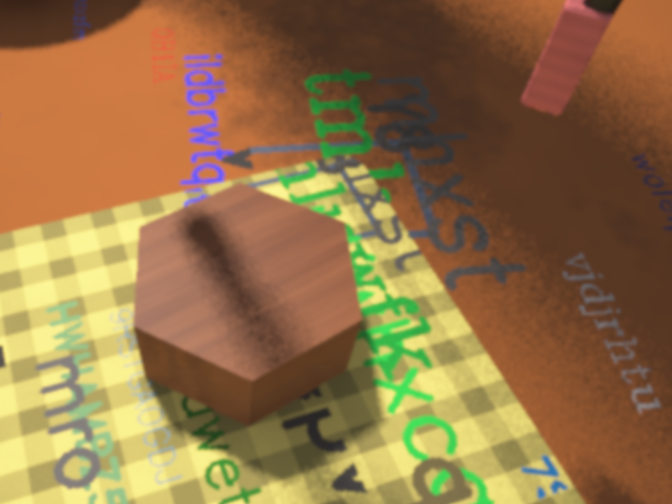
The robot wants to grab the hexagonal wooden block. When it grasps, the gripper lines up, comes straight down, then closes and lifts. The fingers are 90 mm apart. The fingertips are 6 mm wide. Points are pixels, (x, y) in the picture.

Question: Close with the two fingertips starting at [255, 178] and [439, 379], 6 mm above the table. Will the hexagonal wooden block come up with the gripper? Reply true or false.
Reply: false
